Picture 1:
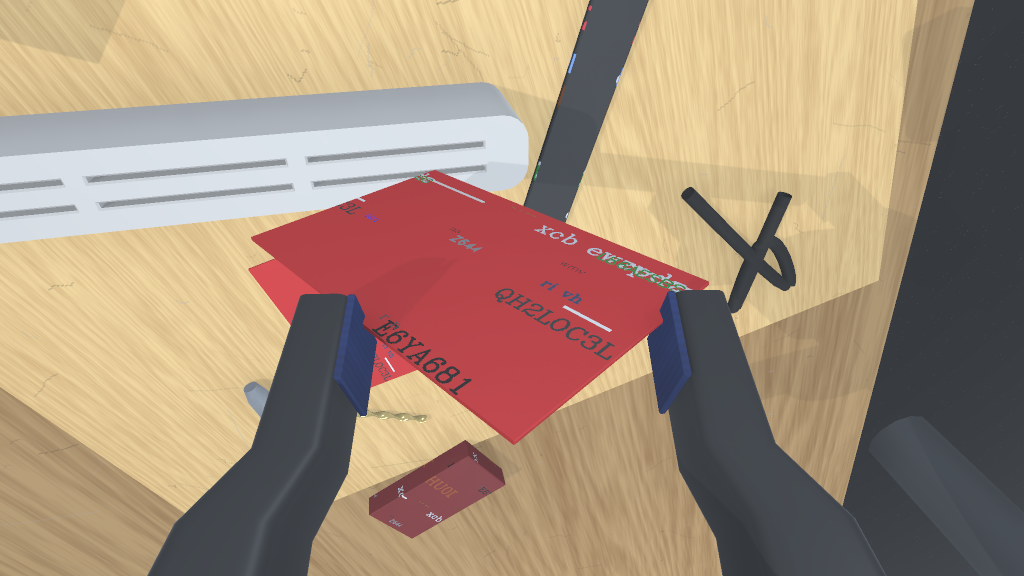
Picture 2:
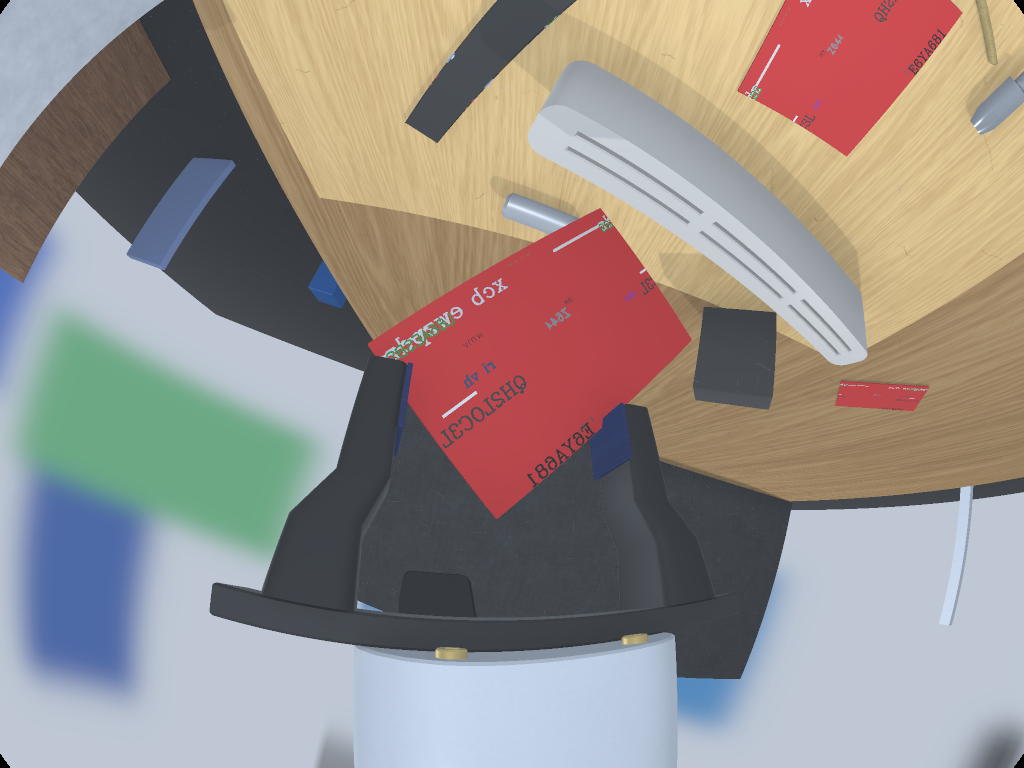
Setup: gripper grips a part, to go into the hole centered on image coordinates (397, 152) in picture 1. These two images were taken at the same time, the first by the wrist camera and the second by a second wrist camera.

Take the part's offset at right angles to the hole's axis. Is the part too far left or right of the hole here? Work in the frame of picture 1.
left

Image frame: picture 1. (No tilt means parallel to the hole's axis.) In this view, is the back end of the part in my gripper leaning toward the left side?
No

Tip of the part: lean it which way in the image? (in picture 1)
Right

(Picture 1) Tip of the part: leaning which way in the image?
Left

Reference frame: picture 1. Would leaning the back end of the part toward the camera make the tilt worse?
Yes

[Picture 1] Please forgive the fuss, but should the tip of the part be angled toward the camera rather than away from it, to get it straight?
Yes

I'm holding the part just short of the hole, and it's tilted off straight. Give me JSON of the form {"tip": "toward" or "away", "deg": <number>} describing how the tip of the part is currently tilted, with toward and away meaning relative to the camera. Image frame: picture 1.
{"tip": "away", "deg": 6}
